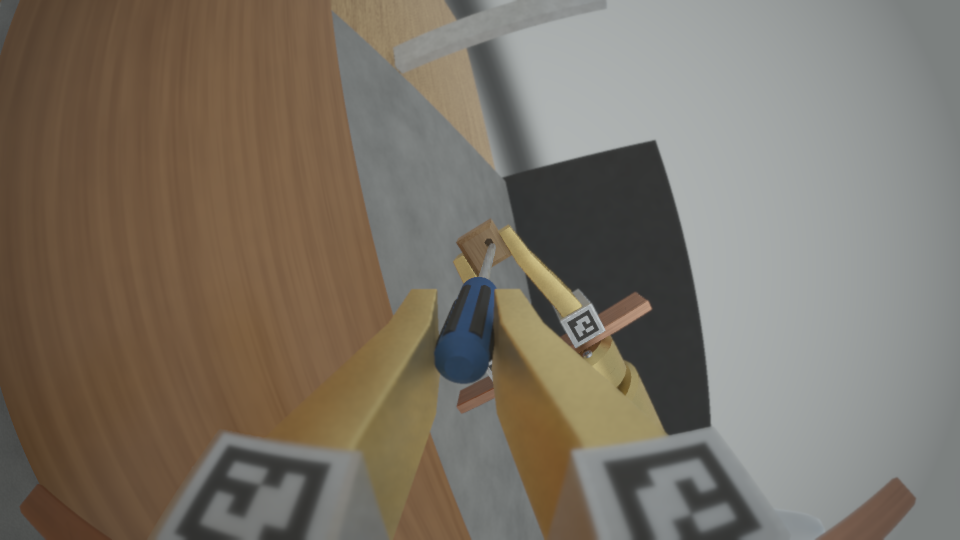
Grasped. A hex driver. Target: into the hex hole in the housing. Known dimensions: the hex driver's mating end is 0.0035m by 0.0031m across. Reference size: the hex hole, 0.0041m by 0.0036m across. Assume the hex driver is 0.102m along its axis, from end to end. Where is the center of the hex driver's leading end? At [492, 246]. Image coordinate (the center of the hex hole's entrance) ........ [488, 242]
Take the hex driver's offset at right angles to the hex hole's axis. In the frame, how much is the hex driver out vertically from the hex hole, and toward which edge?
1.7 mm, toward the bottom edge

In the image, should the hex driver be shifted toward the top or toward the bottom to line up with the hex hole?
Toward the top

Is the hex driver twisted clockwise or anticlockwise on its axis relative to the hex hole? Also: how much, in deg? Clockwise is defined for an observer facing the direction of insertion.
Unclear from this view: somewhere between 19° clockwise and 12° anticlockwise. I'd look again from closer, or from another side.

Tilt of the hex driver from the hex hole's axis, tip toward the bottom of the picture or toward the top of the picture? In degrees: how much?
3° up

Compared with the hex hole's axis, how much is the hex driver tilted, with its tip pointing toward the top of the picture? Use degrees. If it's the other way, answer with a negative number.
3

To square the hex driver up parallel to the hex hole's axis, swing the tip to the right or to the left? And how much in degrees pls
4° left

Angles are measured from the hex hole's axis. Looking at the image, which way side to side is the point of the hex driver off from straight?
Right

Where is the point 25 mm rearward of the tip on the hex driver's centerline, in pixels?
[488, 261]

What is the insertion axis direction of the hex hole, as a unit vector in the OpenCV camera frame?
[0.02, -0.24, 0.97]

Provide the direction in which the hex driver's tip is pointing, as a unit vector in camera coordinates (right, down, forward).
[0.09, -0.29, 0.95]

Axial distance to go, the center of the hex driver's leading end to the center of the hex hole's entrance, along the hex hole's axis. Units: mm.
Unclear when looking along the axis: roughly 0 to 12 mm. A side view would help.

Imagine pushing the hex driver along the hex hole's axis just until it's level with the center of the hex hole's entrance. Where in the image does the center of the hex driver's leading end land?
[492, 246]
